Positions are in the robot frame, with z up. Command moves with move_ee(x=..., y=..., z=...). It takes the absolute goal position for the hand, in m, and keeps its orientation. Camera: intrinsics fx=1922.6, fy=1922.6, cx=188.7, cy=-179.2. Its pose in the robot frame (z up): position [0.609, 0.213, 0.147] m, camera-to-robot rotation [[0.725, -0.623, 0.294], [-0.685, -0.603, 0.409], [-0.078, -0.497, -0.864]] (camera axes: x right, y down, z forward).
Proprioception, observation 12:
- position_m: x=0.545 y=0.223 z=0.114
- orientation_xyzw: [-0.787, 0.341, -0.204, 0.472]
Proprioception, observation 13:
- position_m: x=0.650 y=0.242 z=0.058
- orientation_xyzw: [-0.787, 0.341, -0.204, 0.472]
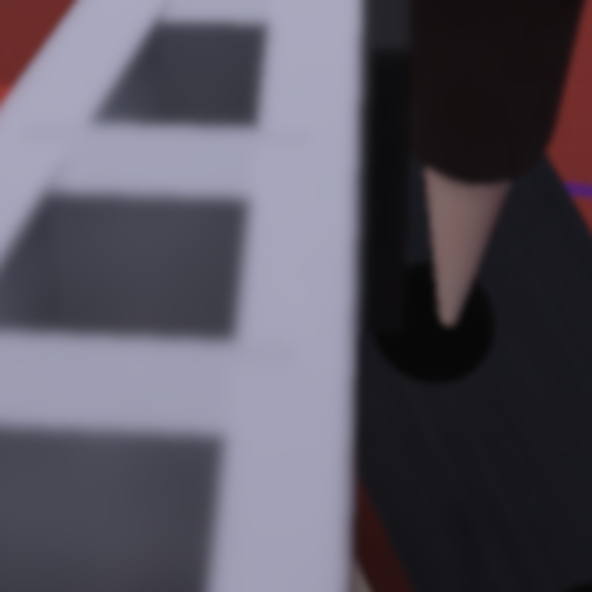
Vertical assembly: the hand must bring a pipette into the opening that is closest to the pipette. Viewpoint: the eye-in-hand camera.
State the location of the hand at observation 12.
x=0.545 y=0.223 z=0.114
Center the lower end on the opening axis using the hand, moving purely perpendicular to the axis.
move_ee(x=0.650, y=0.244, z=0.058)
